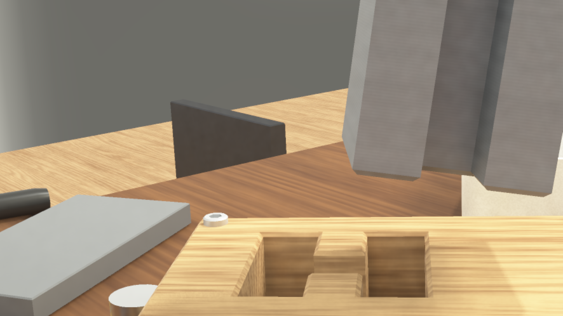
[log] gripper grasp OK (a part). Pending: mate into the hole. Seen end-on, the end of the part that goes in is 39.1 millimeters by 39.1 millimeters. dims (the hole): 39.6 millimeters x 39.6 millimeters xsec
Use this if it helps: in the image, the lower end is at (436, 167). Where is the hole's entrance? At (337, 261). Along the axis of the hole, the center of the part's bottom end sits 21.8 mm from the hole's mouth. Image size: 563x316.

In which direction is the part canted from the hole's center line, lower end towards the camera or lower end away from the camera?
towards
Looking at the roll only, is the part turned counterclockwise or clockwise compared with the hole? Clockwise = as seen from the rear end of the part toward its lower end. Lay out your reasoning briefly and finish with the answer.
Across its lower end, its midline runs from (351, 157) to (521, 177)
Matched to the hole, that would run from (351, 155) to (522, 179)
So it's rolled about 6° counterclockwise
So: counterclockwise
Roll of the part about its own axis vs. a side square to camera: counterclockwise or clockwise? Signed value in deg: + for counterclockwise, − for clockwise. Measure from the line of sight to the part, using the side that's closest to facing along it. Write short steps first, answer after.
Across its lower end, its midline runs from (351, 157) to (521, 177)
Square to the camera, that would run from (351, 154) to (523, 180)
So it's rolled about 10° counterclockwise
So: 10
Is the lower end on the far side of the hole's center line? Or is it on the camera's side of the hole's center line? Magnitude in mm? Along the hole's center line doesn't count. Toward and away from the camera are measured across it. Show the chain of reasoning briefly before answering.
Lower end at (436, 167), hole at (337, 261)
Gap along the axis ≈ 21.8 mm
Pushed straight in, it lands at (437, 262)
Its miss has a component of 2.3 px towards the camera
Scale that way ≈ 1.58 px/mm
Offset = 2.3 / 1.58 = 1.5 mm
So: camera's side, 1.5 mm
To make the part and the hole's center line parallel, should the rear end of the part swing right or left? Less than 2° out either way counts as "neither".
left
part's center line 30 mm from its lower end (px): (457, 28)
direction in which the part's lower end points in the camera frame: [-0.12, 0.98, 0.19]
